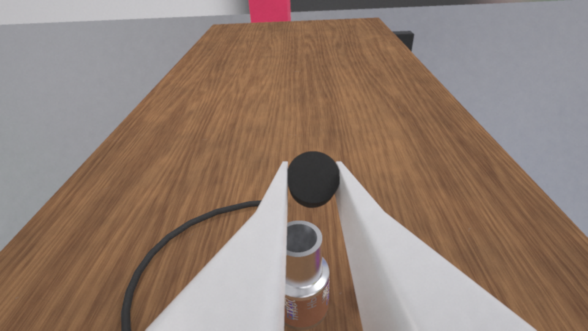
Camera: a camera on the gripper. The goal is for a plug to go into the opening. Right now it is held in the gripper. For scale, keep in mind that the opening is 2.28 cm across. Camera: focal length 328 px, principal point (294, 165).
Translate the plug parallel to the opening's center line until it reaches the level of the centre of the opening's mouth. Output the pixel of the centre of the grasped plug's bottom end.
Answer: (311, 245)
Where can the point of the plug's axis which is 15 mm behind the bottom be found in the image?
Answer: (312, 184)
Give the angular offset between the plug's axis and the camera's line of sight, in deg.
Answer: 14
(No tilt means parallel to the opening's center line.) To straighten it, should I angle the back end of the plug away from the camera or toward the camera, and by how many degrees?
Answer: Away from the camera, 36 degrees
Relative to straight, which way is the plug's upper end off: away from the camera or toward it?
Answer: Its upper end is off toward the camera.
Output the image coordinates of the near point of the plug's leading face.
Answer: (311, 208)
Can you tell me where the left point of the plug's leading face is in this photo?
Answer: (294, 192)
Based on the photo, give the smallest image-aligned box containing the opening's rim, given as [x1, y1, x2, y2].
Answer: [279, 224, 317, 252]
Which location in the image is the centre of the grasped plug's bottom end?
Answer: (310, 191)
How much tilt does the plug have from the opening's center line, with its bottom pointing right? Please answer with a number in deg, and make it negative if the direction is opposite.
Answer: -2
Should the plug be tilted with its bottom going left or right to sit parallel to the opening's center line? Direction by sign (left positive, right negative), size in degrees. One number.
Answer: -2
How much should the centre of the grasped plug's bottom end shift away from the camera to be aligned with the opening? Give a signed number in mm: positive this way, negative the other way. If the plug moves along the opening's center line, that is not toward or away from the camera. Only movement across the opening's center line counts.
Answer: 7
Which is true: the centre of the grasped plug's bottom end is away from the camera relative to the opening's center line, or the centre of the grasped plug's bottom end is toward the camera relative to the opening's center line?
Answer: Toward
